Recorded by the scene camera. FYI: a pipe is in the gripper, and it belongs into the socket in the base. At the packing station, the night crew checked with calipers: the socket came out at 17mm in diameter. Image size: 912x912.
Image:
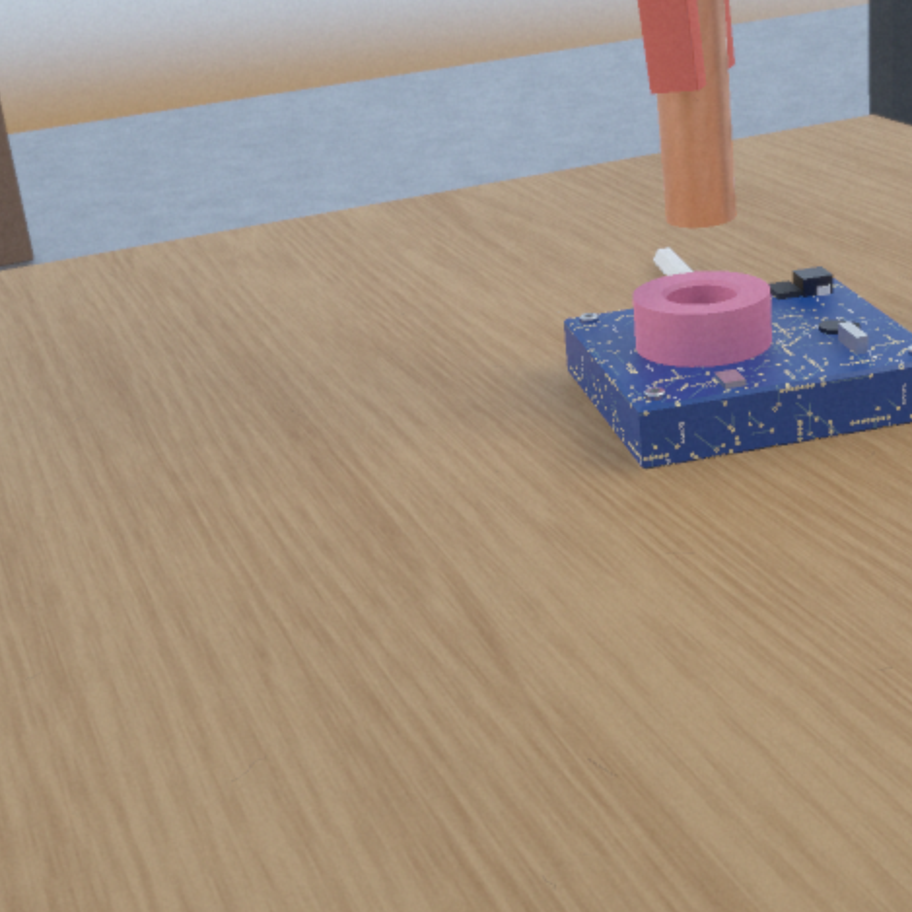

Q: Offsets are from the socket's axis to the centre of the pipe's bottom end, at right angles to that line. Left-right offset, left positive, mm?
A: -0.8 mm
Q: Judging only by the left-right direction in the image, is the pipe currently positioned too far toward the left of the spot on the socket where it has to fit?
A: No
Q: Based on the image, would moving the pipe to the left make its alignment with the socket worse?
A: No
